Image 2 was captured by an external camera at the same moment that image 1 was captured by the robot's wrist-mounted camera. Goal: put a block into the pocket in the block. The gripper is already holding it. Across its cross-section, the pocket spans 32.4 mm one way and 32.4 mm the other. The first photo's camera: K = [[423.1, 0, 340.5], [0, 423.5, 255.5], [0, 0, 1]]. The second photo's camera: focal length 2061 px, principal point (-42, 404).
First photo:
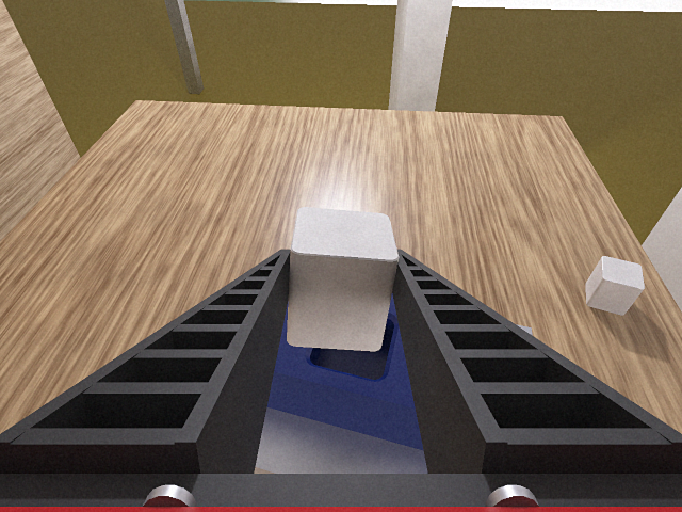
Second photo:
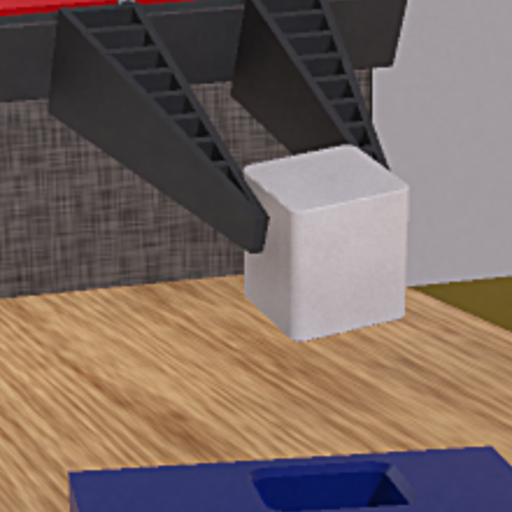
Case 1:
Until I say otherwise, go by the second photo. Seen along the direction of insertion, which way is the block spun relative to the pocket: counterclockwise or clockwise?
It's spun counterclockwise.
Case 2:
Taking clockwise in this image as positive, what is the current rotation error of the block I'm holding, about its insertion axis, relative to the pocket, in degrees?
-16°
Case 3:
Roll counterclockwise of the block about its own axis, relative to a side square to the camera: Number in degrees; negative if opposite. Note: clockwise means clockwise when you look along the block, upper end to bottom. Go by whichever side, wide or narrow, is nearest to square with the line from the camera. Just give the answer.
+27
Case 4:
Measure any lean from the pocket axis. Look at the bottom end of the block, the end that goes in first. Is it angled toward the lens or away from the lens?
away
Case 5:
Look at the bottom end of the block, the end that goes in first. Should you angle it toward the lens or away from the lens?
toward
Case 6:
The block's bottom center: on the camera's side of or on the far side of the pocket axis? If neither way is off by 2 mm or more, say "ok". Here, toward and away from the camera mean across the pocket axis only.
Far side
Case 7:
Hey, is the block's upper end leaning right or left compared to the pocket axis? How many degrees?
1° right
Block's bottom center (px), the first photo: (334, 318)
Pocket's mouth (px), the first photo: (353, 338)
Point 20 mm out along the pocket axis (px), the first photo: (354, 310)
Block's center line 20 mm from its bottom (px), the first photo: (339, 270)
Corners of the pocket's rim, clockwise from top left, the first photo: (329, 302), (396, 317), (382, 379), (307, 360)
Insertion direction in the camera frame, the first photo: [0.00, 0.71, 0.71]
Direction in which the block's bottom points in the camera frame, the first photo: [-0.10, 0.85, 0.51]
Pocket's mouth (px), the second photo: (331, 485)
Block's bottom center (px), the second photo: (323, 305)
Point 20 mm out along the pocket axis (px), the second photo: (331, 405)
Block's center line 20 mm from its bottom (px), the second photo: (324, 231)
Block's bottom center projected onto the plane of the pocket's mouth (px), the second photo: (324, 461)
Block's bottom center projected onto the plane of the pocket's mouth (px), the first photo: (335, 377)
